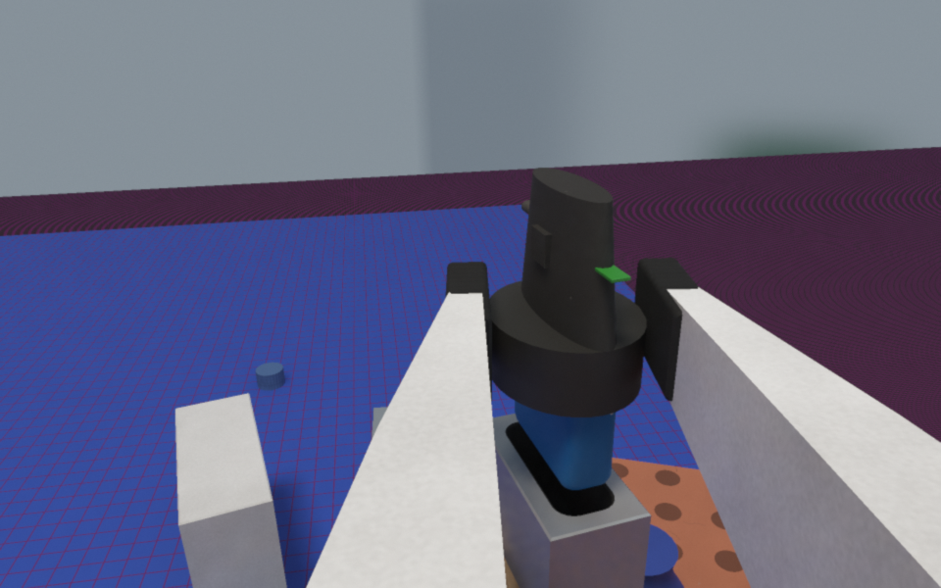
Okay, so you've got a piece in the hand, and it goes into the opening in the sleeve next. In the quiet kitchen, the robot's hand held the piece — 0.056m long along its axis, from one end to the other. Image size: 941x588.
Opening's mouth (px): x=556, y=461
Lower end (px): x=558, y=445
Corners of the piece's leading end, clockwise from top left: x=512, y=413, x=551, y=405, x=612, y=481, x=567, y=492
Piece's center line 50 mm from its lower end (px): x=568, y=215
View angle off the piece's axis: 54 degrees
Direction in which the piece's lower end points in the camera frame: [0.02, 0.92, 0.39]
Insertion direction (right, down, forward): [0.02, 0.92, 0.39]
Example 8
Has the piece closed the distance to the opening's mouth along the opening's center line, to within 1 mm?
No
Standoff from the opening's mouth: 0.0037 m
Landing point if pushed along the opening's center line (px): x=558, y=459
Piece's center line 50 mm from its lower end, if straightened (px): x=568, y=215
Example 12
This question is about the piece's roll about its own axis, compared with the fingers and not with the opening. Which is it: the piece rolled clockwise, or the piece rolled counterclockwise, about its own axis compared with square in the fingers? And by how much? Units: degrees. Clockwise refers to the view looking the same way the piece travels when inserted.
Counterclockwise, 17 degrees
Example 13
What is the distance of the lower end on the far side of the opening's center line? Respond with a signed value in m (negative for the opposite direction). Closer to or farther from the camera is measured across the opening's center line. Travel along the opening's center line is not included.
0.0008
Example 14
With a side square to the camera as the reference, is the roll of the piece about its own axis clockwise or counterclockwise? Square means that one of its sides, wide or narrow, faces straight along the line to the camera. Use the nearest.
Counterclockwise
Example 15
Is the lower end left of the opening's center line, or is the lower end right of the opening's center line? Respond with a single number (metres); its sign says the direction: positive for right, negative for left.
0.0005
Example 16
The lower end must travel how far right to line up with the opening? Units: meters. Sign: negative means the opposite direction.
-0.0005
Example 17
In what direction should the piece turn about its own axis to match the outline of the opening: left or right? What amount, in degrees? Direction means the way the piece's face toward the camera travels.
0 degrees
